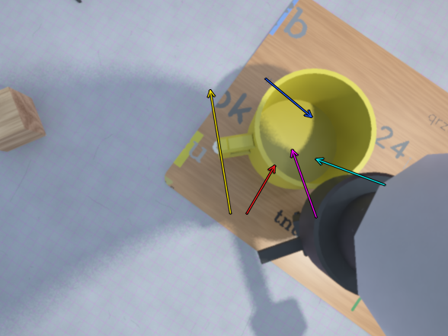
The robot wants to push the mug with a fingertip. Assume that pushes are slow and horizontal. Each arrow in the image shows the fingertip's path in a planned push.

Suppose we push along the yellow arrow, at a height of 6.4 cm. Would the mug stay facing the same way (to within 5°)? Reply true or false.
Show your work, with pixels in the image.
The push goes from [230, 213] to [210, 90].
In the image, it goes mostly up.
The center of mass is at [294, 138]. Projected to the push's height, it's at [301, 133].
The push's line passes left of the center of mass.
Pushing up, left of the center of mass, turns it clockwise.
Answer: false
